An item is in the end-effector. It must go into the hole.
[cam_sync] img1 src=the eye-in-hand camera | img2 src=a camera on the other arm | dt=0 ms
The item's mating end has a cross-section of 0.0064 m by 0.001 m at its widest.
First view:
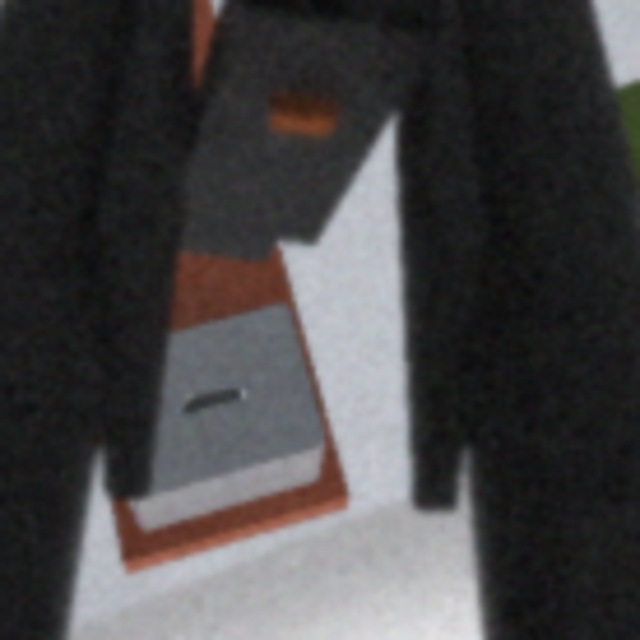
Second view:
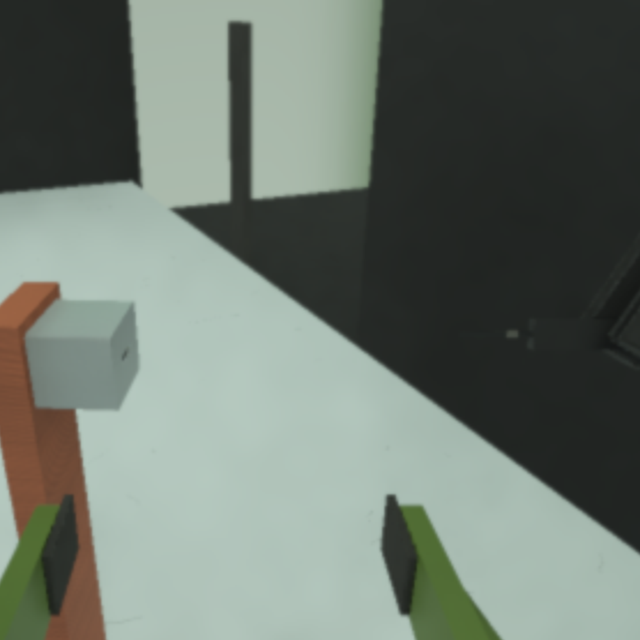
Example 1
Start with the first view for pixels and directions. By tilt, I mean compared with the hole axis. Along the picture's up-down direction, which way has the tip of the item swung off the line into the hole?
Upward
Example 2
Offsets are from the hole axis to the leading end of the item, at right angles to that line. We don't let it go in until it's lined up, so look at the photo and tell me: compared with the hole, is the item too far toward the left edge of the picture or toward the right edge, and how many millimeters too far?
Toward the right edge, 2.5 mm
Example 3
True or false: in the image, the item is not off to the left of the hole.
True
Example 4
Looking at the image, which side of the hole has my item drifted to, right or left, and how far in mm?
Right, 2.5 mm
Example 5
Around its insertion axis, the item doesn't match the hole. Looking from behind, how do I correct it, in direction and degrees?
Counter-clockwise by 20°
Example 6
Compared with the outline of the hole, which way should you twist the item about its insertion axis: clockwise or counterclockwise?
Twist it counterclockwise.
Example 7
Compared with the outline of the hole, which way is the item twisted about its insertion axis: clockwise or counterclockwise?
It's twisted clockwise.
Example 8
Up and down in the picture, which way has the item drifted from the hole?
Down
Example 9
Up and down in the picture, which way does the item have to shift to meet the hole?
Up
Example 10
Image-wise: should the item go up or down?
Up
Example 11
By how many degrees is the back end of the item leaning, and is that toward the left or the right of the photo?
8°, toward the right.
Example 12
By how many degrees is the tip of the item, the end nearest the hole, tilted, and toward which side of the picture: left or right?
8° to the left
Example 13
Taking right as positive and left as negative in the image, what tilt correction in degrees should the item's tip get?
8°
